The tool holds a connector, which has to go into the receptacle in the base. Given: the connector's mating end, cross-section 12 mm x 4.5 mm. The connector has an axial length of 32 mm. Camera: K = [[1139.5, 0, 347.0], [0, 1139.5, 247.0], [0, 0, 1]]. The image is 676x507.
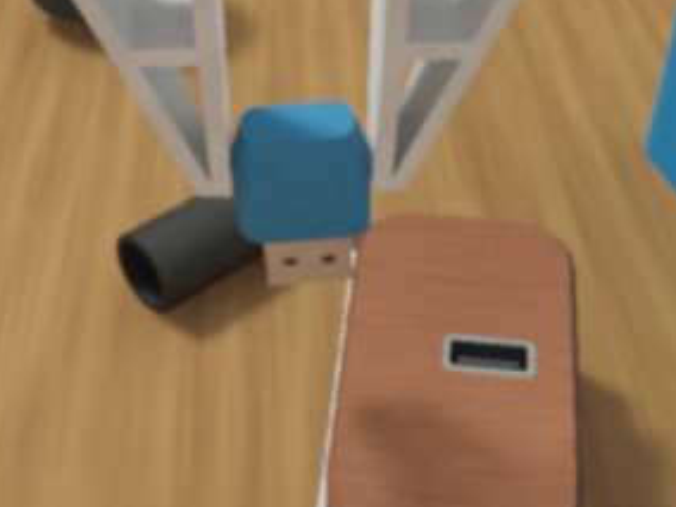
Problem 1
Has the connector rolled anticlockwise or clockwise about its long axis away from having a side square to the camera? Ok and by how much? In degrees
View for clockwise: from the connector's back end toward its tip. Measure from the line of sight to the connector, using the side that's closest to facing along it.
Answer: 1.6 deg clockwise
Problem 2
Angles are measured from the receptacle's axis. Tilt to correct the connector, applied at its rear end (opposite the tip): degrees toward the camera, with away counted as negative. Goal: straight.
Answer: -5.1°
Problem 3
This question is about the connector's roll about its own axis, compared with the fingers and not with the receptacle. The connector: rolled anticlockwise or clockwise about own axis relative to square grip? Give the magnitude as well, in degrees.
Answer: 0.2 deg anticlockwise
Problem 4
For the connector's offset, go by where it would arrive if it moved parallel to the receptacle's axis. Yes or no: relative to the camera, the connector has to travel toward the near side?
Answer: No
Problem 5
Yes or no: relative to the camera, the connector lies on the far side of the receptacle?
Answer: No
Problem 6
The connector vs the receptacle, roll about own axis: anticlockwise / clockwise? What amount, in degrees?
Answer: 9.8 deg anticlockwise
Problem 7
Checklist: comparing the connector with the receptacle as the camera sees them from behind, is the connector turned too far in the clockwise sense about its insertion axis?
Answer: No
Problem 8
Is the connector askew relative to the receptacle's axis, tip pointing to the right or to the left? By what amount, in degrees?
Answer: 1.8 deg right
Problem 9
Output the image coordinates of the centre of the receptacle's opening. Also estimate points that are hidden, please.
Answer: [488, 355]
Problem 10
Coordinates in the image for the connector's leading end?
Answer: [310, 270]
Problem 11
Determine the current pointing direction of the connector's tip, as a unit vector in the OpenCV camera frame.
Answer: [0.03, 0.59, 0.81]
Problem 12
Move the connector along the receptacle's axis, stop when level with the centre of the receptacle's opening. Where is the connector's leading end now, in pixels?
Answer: [312, 356]
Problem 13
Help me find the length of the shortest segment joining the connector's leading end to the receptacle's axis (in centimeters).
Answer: 2.8
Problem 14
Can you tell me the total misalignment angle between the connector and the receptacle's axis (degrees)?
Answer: 5.4
